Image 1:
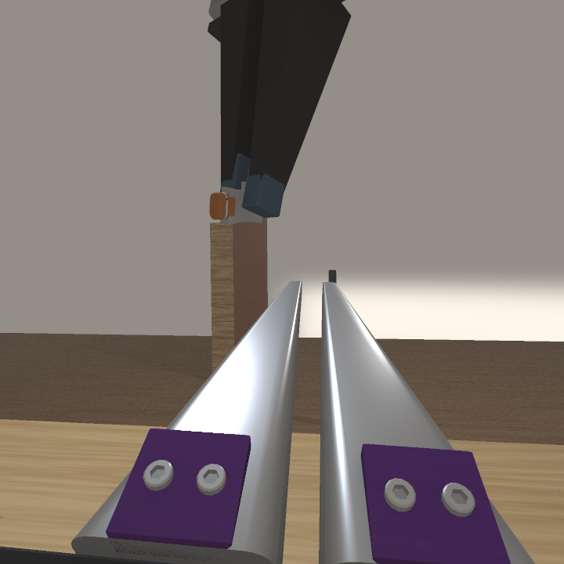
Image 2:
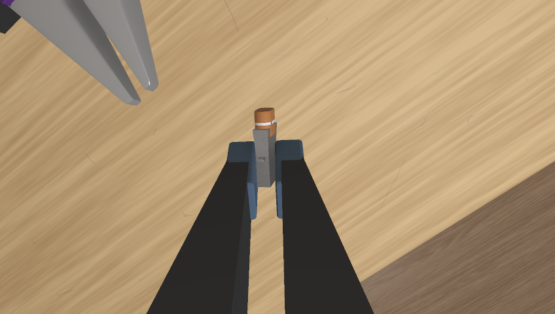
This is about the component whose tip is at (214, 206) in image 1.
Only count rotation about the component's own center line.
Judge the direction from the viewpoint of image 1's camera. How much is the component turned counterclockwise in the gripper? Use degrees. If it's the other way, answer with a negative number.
-11.0

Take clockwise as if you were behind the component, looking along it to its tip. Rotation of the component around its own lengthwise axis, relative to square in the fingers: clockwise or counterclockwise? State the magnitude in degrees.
counterclockwise, 11.0 degrees
